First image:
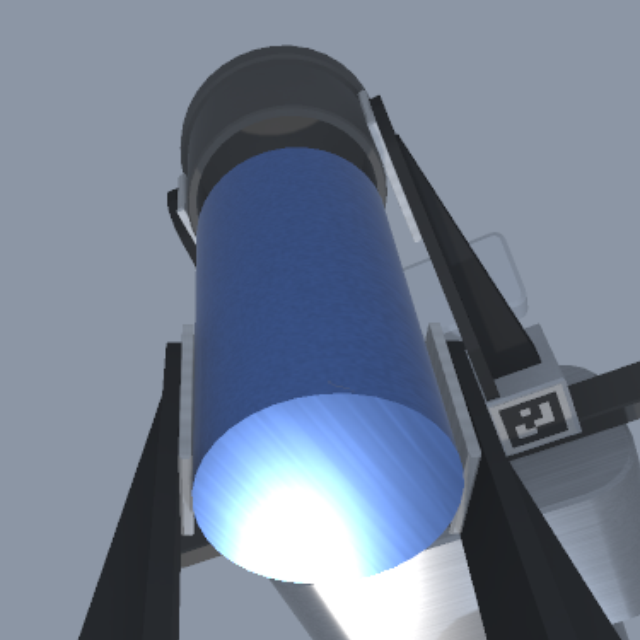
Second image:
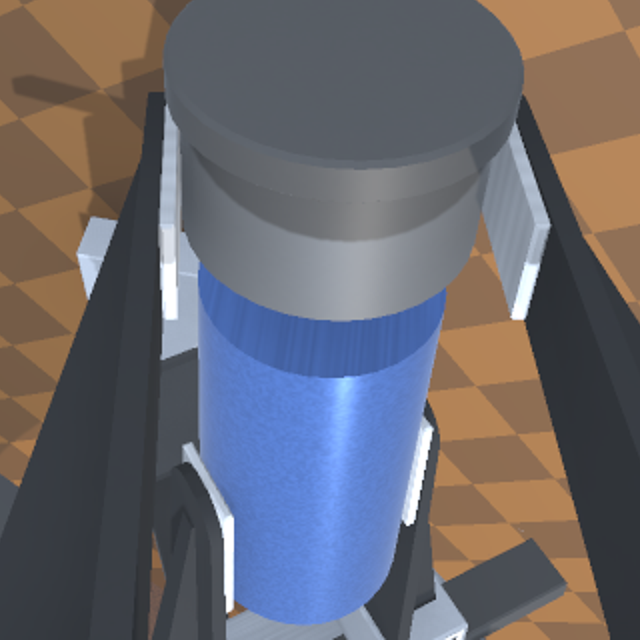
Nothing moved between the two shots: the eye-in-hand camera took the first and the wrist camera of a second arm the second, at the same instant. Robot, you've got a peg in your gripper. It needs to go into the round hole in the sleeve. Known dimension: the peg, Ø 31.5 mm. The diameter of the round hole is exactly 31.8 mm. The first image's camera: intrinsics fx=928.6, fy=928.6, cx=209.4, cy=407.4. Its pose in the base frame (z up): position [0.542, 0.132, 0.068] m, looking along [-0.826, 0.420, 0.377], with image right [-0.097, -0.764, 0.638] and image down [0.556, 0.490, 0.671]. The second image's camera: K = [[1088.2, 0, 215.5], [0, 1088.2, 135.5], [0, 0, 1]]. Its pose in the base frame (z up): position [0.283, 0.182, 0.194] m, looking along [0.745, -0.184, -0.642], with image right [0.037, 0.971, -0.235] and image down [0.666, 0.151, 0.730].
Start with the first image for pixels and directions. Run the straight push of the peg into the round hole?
Yes. It's lined up and straight, so guide it straight in.
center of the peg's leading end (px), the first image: (291, 237)
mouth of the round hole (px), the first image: (286, 203)
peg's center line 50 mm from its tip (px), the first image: (319, 440)
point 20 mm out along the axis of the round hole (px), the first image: (295, 264)
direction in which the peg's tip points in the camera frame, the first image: [0.00, -0.65, 0.76]
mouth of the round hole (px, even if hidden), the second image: (327, 211)
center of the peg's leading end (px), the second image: (321, 277)
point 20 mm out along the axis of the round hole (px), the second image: (317, 321)
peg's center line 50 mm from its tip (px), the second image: (300, 495)
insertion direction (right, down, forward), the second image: [0.00, -0.77, -0.64]
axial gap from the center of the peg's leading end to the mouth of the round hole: 11.7 mm
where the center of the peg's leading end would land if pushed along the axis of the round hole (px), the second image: (327, 210)
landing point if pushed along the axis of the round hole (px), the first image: (286, 202)
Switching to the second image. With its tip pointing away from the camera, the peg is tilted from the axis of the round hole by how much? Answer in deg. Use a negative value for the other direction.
0
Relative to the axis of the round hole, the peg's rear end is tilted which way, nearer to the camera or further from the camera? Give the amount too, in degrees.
0°
